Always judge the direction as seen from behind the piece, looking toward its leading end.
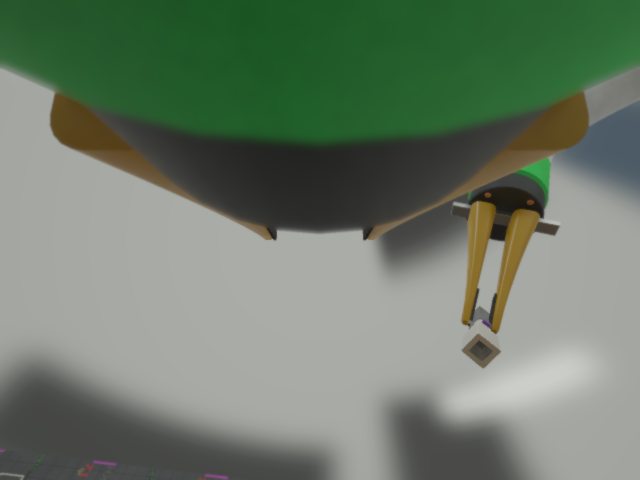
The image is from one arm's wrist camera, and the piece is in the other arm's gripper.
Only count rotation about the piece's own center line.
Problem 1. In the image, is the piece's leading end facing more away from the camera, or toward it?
Toward
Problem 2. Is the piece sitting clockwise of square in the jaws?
No
